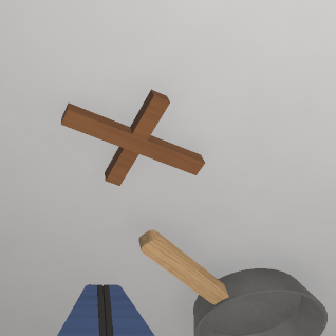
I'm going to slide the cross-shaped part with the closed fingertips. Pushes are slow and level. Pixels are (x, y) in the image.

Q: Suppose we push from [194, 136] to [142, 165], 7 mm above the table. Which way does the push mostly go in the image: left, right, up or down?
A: left

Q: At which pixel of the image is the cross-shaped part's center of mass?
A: [134, 140]

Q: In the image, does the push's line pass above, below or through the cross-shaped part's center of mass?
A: Below it

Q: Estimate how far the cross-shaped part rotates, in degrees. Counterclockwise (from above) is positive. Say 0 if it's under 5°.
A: -29
